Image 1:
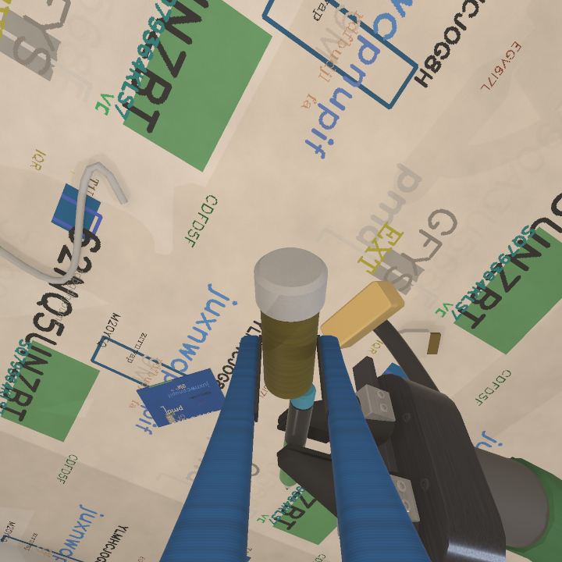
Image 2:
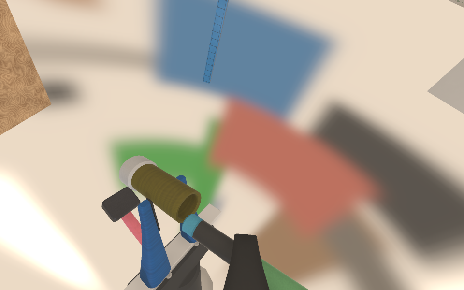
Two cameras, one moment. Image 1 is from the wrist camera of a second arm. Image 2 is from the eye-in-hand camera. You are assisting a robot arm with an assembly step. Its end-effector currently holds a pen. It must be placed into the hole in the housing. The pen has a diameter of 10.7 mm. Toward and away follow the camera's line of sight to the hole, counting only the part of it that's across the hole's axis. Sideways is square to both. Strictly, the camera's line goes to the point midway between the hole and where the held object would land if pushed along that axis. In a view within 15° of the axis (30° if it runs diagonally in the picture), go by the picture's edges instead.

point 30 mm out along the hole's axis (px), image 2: (228, 234)
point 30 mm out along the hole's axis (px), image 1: (287, 414)
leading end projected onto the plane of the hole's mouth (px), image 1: (304, 381)
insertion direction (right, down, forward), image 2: [-0.82, -0.32, 0.47]
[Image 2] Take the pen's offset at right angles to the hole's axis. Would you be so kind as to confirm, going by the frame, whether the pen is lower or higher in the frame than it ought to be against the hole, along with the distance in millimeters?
Lower, 7 mm
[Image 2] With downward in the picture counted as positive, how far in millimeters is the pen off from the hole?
+7 mm
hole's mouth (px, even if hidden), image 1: (288, 377)
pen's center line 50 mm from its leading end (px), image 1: (293, 453)
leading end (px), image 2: (187, 221)
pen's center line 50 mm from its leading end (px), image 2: (265, 275)
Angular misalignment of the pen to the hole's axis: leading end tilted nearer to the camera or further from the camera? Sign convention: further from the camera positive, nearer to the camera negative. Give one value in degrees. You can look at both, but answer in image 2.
-8
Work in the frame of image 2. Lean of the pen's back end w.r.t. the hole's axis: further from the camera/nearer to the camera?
further
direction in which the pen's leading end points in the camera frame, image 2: [-0.85, -0.38, 0.35]
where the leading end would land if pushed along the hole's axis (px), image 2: (181, 217)
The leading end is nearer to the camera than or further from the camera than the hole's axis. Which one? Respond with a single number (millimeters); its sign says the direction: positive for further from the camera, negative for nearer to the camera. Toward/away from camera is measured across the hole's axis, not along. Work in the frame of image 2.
-1
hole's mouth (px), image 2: (189, 207)
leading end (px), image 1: (303, 387)
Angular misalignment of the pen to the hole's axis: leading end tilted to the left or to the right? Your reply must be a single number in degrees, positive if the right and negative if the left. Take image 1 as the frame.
4
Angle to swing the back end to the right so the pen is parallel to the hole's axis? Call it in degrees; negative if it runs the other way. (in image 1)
4
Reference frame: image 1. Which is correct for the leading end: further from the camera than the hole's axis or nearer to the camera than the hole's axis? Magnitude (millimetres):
nearer, 2 mm
